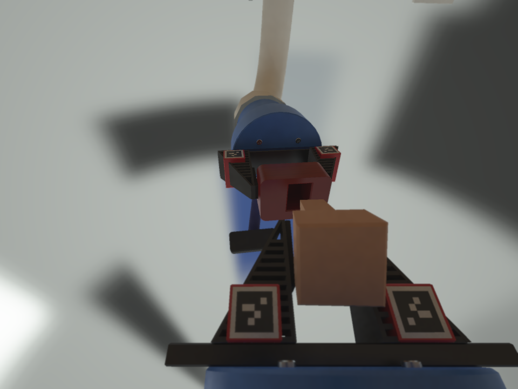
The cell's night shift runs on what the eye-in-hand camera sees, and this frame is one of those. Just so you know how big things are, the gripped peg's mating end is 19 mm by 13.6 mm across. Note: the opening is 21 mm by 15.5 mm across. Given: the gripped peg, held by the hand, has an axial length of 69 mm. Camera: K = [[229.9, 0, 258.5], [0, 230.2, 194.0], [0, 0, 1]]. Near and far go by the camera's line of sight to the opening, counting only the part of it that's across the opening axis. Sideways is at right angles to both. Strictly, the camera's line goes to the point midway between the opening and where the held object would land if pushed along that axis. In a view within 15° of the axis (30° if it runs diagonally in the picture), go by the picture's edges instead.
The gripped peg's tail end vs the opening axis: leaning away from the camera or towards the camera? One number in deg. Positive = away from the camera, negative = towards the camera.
-28.4
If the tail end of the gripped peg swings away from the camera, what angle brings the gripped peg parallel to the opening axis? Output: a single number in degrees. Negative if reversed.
28.4
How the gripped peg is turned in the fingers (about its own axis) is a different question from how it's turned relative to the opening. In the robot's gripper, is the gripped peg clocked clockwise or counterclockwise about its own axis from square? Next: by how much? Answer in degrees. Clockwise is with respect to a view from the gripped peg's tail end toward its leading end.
1.8° counterclockwise
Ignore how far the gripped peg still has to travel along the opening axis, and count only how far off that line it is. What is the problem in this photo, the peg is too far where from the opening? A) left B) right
B
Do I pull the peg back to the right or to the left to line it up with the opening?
left
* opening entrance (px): (299, 197)
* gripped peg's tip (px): (311, 215)
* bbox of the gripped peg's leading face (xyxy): [300, 199, 323, 231]
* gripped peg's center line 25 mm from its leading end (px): (318, 226)
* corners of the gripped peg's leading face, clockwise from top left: (300, 199), (323, 199), (323, 230), (300, 231)
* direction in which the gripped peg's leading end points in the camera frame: [0.10, -0.14, 0.99]
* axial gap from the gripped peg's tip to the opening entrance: 21.3 mm
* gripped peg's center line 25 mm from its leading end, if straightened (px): (326, 246)
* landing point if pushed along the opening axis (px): (302, 195)
